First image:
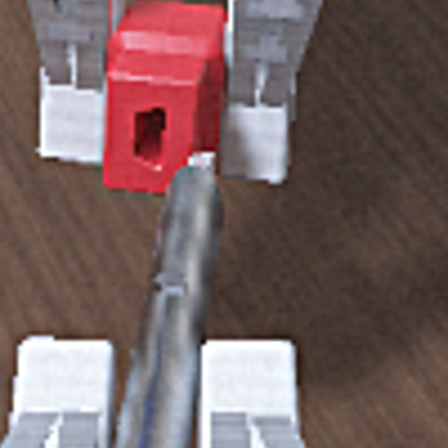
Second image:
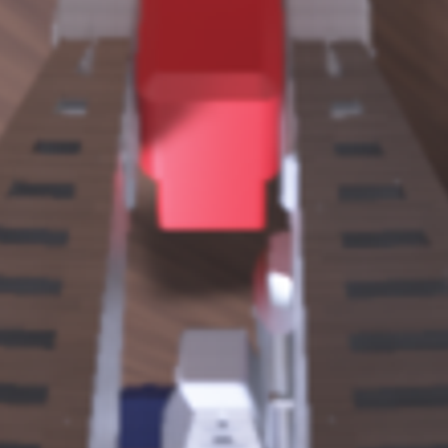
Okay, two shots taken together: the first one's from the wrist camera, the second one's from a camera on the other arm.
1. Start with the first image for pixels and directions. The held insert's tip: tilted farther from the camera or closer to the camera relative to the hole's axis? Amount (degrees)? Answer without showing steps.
8° closer

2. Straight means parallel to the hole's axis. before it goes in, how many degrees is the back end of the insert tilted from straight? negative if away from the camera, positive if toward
-8°

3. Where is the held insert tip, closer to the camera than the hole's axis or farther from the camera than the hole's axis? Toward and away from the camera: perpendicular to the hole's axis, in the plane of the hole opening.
Closer

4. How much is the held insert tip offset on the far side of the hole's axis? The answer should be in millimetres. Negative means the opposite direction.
-3.2

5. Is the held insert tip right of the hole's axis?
Yes

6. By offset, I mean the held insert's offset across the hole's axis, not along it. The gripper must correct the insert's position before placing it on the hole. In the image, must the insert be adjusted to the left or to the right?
To the left

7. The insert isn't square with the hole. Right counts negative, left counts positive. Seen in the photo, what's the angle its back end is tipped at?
-4°

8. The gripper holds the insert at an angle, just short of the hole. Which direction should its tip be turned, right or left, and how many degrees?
Right, 4 degrees
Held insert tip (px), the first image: (200,175)
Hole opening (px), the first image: (149,137)
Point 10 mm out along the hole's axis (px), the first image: (136,173)
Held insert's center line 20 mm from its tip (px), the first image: (180,288)
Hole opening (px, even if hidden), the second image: (213,175)
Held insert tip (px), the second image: (281,255)
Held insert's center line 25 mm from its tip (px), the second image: (284,342)
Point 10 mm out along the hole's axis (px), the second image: (214,230)
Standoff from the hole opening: 12.4 mm
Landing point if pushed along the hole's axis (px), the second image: (283,187)
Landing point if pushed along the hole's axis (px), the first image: (213,131)
